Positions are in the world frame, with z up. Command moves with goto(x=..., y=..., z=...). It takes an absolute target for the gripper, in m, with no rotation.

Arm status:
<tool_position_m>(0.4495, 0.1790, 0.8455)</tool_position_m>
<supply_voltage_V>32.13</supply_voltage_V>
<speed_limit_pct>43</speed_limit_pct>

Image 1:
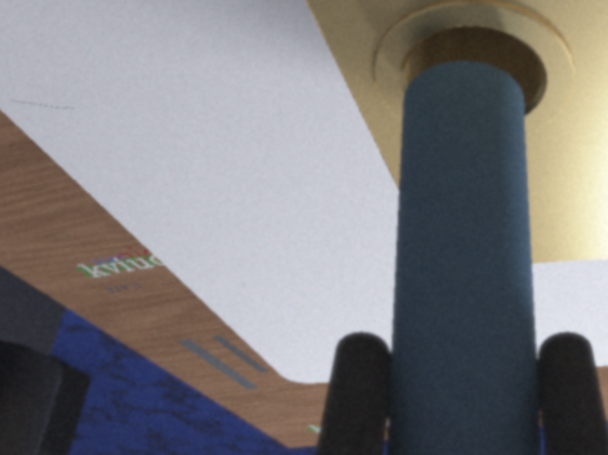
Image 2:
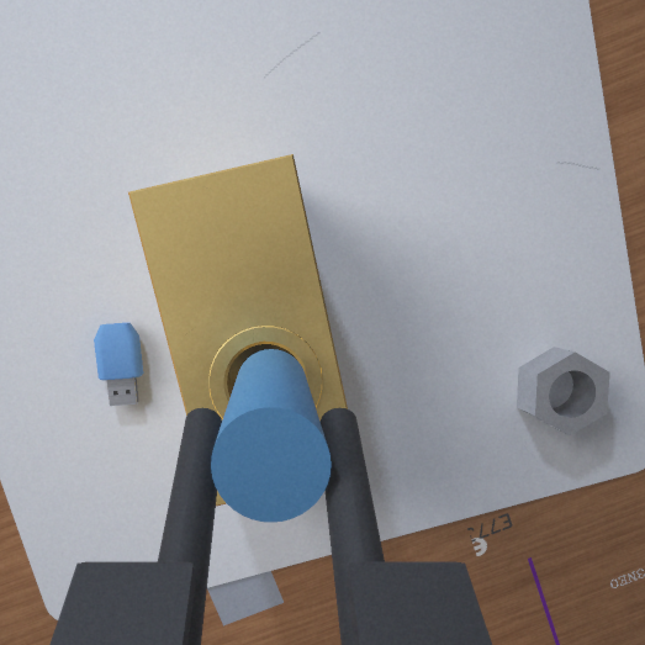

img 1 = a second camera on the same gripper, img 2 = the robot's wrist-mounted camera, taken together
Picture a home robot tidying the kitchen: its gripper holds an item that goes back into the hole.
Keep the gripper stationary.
goto(x=0.4495, y=0.1790, z=0.8455)
